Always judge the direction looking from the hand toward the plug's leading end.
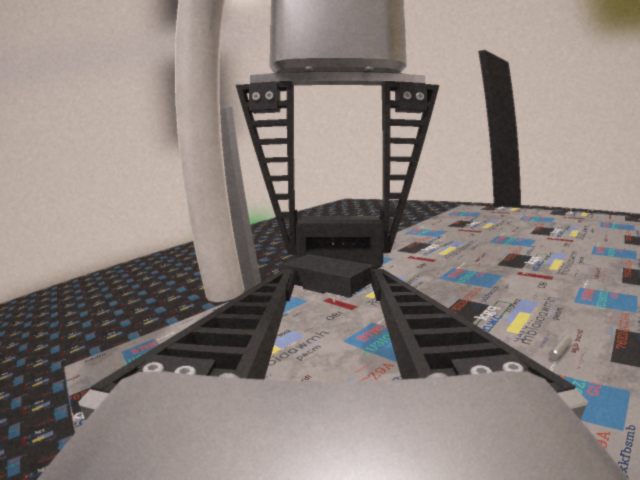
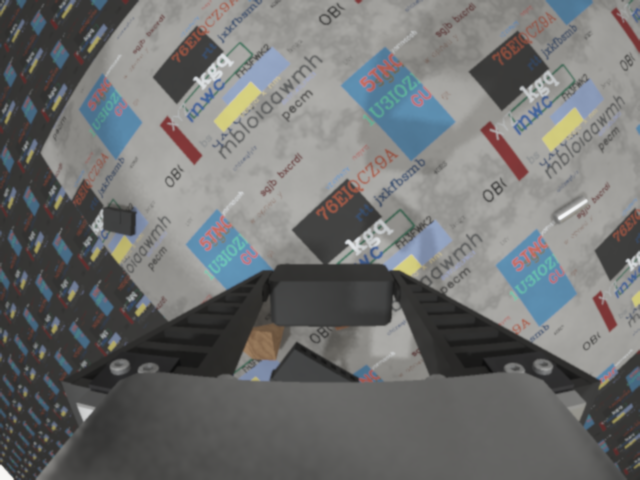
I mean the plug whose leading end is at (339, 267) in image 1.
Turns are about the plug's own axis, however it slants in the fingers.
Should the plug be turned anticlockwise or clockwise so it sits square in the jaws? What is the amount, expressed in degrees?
0 deg
